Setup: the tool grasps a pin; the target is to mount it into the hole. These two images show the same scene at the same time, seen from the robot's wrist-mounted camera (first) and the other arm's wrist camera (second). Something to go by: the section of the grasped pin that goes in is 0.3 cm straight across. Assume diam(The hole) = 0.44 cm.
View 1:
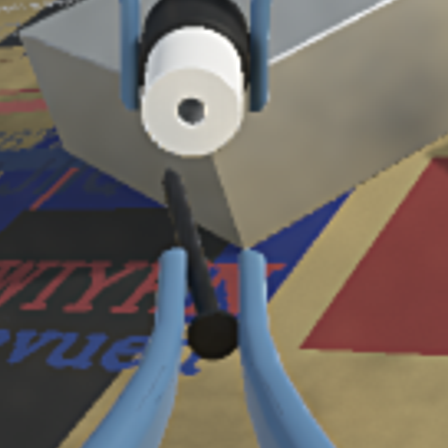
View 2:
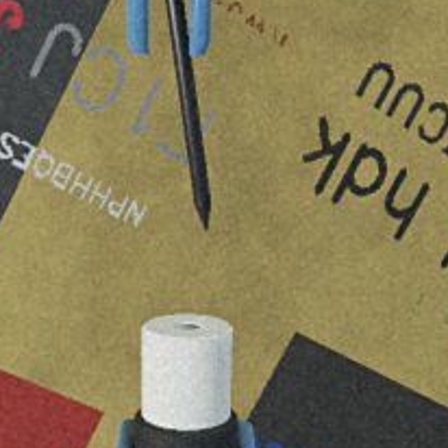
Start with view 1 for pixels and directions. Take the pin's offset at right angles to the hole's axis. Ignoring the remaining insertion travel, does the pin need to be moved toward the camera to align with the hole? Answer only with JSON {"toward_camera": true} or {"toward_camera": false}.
{"toward_camera": true}
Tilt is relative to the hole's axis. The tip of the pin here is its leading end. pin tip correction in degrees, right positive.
9
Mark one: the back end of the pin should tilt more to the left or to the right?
left
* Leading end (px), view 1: [168, 168]
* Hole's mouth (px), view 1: [191, 112]
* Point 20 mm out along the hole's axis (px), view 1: [188, 169]
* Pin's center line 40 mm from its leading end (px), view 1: [208, 315]
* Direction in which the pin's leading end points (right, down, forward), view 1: [-0.14, -0.44, 0.89]
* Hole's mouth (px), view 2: [187, 325]
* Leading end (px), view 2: [206, 230]
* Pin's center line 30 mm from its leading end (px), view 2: [181, 47]
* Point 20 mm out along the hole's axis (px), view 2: [189, 211]
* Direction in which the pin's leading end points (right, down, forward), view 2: [0.14, 0.94, 0.30]
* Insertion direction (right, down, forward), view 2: [-0.02, 0.95, 0.30]
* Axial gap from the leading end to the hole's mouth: 16.6 mm
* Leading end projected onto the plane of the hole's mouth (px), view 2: [204, 323]
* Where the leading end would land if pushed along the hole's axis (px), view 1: [172, 121]
